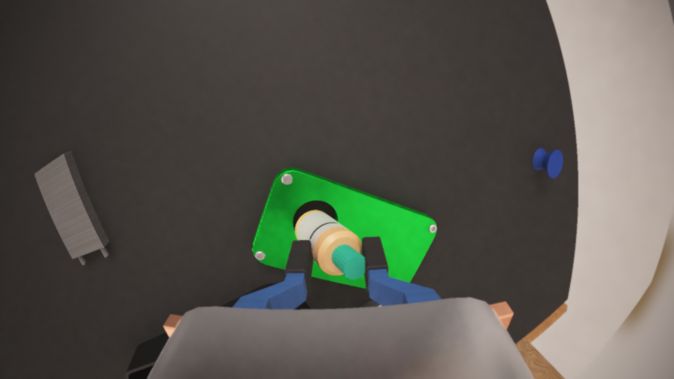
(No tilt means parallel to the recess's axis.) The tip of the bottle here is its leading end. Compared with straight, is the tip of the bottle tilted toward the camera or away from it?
The tip is tilted 2° away from the camera.
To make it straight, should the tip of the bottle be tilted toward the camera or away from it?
The tip should be tilted 2° toward the camera.
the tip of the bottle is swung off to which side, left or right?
left
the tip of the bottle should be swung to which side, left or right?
right
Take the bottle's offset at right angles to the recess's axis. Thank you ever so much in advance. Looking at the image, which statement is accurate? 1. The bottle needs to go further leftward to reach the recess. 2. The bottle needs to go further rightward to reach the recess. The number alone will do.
2
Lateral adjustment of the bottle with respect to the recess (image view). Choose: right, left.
Right
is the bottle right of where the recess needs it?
no
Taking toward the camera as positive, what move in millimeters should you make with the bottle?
1.6 mm
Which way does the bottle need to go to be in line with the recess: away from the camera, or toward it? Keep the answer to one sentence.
It needs to go toward the camera.
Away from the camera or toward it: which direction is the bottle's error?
Away from the camera.
